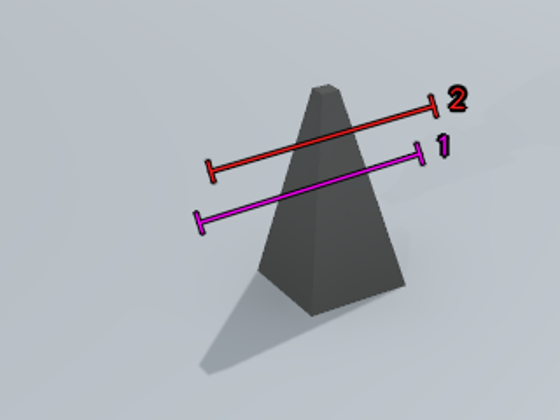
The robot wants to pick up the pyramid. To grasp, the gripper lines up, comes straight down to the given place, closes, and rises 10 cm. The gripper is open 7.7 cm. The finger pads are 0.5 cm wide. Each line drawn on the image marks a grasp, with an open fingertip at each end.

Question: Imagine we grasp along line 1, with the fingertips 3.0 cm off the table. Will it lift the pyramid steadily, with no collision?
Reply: Yes.
